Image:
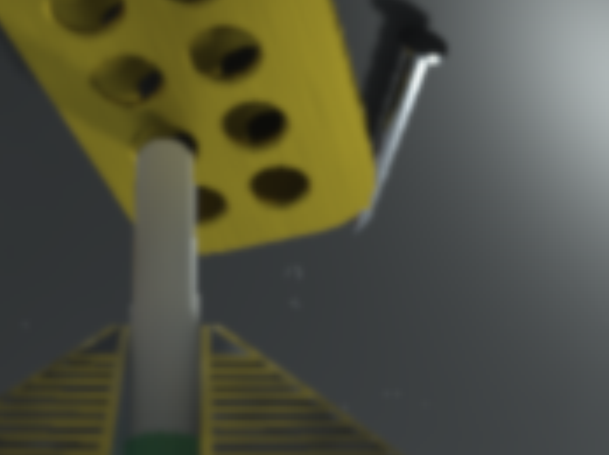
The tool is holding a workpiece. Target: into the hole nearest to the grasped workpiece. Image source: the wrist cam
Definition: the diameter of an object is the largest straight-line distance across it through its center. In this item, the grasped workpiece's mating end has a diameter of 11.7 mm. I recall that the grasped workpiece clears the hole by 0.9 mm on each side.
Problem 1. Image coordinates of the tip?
(164, 157)

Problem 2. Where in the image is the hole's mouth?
(164, 150)

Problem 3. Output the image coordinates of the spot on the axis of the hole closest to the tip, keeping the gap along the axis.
(164, 163)

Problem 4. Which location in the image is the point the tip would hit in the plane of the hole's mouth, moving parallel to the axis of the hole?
(164, 143)

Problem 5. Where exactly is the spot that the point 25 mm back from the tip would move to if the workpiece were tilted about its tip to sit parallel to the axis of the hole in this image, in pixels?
(161, 251)

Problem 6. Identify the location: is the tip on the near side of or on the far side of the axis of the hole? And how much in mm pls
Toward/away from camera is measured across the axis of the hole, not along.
2 mm to the near side

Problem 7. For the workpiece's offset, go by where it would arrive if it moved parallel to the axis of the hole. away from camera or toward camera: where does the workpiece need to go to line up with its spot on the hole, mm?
away from camera, 2 mm

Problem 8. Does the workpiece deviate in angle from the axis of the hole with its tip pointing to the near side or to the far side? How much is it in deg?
0.0°

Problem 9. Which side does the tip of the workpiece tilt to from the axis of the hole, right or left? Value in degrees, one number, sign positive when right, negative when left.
-1.5

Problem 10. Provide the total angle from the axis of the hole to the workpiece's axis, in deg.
1.5
